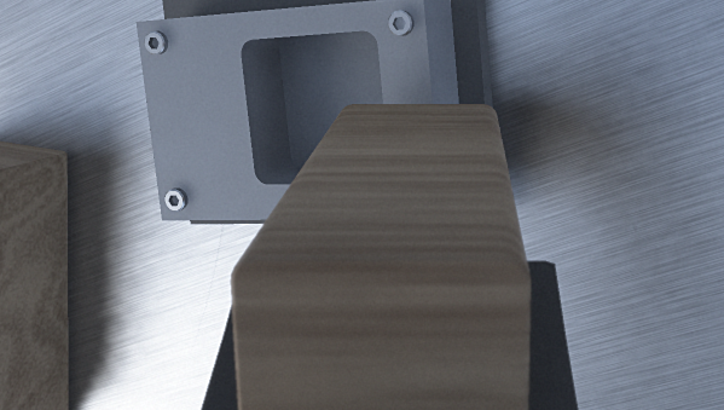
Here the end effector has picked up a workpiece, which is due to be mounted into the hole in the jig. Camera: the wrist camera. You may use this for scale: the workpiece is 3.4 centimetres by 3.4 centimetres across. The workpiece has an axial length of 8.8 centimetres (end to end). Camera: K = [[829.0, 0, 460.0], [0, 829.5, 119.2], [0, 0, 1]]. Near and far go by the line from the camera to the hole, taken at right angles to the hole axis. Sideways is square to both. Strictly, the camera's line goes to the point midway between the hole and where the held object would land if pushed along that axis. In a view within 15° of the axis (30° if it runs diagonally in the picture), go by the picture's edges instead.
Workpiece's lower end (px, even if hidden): [419, 179]
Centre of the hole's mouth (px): [313, 110]
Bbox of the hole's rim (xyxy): [239, 29, 390, 184]
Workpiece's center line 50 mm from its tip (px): [404, 268]
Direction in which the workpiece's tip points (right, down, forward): [0.00, -0.21, 0.98]
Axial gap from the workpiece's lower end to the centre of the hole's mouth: 5.6 mm
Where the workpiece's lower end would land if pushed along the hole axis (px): [427, 174]
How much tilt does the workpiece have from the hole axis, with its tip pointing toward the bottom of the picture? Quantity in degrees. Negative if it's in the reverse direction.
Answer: -10
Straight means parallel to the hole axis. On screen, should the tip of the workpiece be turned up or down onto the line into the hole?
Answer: down
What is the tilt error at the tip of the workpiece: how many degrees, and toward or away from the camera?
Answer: 13° away from the camera
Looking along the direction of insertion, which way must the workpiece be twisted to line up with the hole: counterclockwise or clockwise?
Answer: counterclockwise
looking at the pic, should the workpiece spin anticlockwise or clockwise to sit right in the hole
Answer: anticlockwise
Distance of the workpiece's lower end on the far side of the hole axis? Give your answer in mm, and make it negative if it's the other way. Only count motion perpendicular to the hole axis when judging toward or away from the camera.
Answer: -19.3
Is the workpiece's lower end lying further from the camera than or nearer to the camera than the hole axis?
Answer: Nearer
